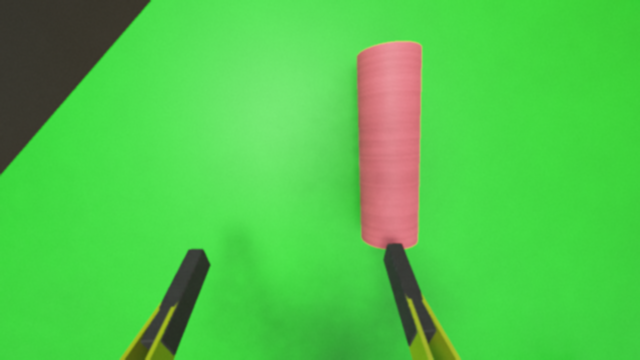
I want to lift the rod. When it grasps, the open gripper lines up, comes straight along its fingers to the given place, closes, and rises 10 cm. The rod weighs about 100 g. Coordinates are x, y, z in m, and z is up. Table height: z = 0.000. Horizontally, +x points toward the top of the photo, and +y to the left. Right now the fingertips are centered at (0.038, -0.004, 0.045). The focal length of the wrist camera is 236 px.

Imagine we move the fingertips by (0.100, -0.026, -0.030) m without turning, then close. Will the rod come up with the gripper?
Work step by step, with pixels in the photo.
Open fingertips: (261, 73) and (421, 71)
Their height above the table: 0.015 m
Way in: clear.
The fingers overlap it by 0.026 m from their tips.
Width at the pads: 0.037 m
Once gripped, the pads press on it about 5° from head-on.
Weight: about 100 g
Center of mass: (388, 151)
The pads can hold that.
Answer: Yes
